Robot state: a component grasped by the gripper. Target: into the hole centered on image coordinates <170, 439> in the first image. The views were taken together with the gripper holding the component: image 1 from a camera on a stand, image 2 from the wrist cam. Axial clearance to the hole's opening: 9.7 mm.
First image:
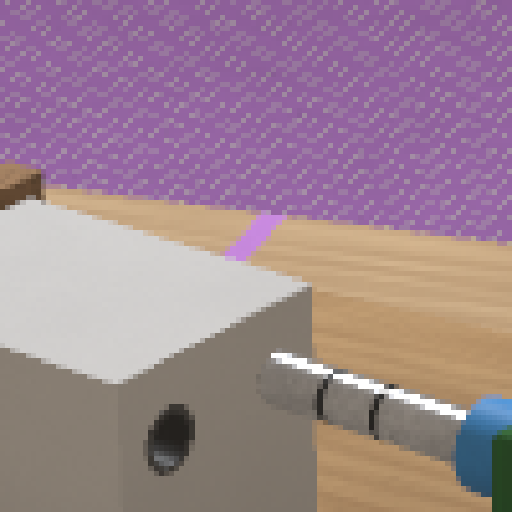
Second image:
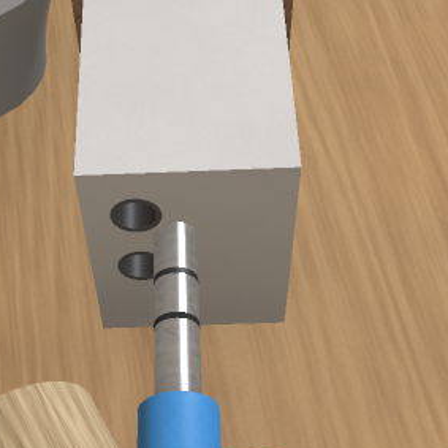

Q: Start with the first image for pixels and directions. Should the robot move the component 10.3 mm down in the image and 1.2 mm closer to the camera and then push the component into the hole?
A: Yes. It's already straight, so go ahead.
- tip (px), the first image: (271, 375)
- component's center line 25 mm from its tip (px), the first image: (447, 432)
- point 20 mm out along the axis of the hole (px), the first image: (307, 485)
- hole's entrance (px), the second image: (136, 215)
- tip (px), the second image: (175, 230)
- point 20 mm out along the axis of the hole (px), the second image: (135, 320)
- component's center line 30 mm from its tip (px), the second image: (178, 410)
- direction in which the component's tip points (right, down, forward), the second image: [-0.02, -0.85, 0.52]
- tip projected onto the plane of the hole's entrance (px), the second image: (174, 180)
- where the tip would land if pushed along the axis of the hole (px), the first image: (204, 354)
